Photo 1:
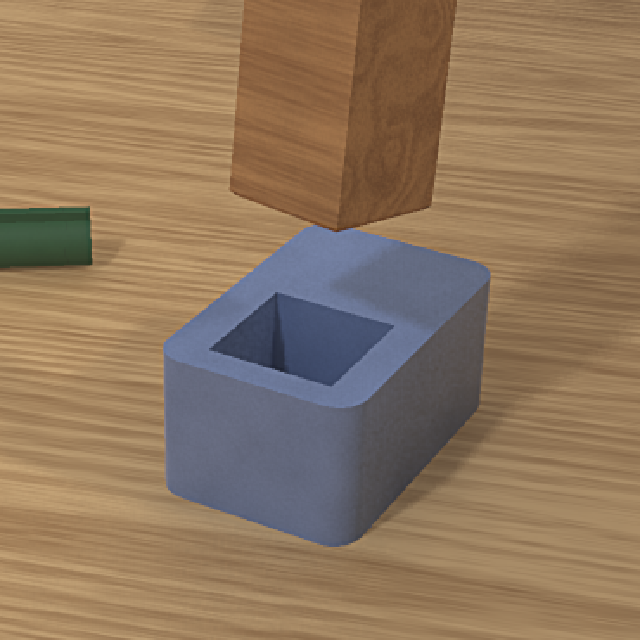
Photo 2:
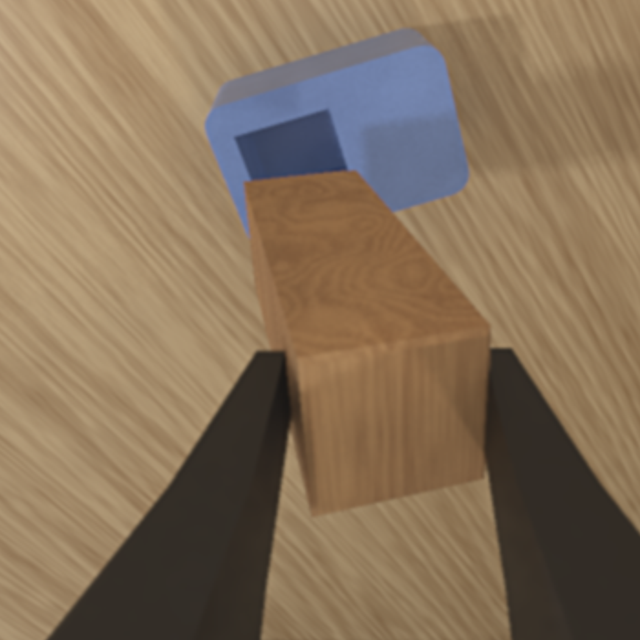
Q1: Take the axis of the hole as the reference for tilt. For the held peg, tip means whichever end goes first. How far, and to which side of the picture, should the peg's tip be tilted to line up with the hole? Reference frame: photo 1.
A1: 4° to the right
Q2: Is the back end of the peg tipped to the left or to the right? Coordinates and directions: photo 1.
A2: right
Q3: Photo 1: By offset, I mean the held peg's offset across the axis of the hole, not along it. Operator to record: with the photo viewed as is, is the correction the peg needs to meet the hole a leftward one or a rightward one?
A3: Leftward
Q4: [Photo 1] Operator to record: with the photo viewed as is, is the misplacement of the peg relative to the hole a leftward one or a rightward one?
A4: Rightward
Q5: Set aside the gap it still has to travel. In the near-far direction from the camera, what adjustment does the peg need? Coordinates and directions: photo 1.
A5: Move it farther from the camera.
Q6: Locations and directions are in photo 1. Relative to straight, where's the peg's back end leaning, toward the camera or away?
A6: It's leaning away from the camera.
